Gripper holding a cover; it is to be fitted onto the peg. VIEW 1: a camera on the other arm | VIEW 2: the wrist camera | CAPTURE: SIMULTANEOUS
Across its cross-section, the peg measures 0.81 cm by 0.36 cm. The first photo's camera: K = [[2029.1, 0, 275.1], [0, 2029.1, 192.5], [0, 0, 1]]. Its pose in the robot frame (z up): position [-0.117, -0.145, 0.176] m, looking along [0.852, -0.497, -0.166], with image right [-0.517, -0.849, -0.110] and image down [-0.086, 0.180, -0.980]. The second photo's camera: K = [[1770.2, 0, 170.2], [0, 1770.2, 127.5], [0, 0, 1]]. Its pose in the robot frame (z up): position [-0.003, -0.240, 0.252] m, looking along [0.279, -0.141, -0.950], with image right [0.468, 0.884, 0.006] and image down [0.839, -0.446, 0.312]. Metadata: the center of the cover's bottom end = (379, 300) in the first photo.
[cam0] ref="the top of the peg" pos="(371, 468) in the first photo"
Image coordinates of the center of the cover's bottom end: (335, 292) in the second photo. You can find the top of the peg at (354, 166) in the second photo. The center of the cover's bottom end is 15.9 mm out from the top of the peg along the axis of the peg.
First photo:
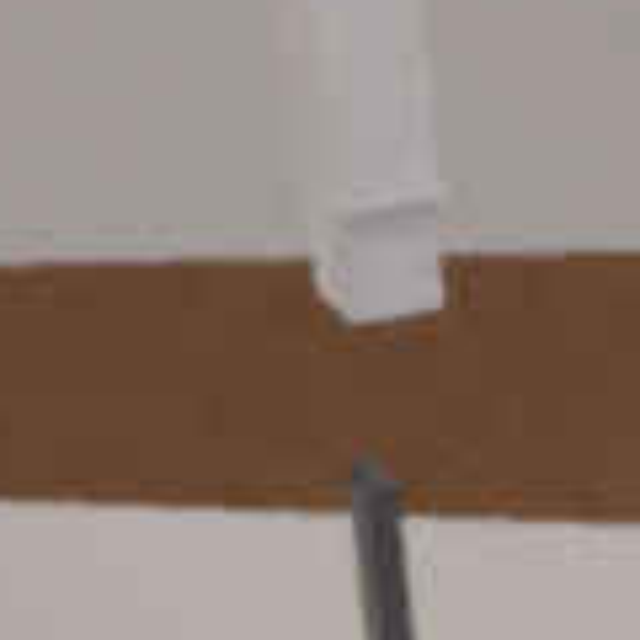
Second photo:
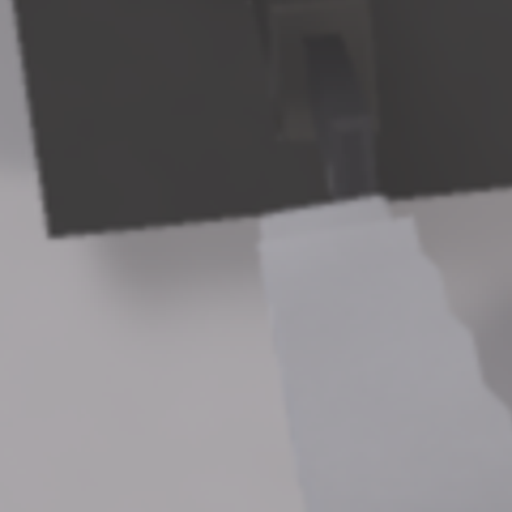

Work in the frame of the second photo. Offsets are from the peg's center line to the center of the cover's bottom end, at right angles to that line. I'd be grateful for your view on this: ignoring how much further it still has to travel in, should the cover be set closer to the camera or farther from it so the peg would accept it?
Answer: closer
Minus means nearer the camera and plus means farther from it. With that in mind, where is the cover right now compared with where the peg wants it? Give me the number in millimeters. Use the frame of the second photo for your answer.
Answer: +3.3 mm
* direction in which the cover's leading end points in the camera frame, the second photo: [-0.02, -0.26, 0.96]
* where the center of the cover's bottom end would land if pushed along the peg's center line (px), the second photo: (317, 215)
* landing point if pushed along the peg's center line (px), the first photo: (395, 452)
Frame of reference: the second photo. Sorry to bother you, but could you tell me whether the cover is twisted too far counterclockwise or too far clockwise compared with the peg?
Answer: Counterclockwise
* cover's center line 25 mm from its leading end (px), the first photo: (350, 54)
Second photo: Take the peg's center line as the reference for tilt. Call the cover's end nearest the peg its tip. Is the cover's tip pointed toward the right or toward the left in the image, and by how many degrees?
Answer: Toward the left, 1.7°
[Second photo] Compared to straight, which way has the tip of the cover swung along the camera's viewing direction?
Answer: Away from the camera
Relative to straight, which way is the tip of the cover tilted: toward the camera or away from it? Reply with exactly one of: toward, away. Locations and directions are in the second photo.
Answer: away
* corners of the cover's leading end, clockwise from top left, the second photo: (257, 215), (385, 193), (411, 367), (287, 388)
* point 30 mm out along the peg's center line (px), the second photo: (401, 318)
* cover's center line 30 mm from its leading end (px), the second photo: (393, 475)
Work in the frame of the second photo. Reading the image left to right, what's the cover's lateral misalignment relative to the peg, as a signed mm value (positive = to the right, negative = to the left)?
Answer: -4.0 mm
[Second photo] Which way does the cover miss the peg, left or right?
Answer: left
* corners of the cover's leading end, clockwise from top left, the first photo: (315, 293), (403, 276), (445, 308), (352, 326)
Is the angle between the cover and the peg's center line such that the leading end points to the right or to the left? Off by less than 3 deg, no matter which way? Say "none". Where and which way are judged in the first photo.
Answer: none
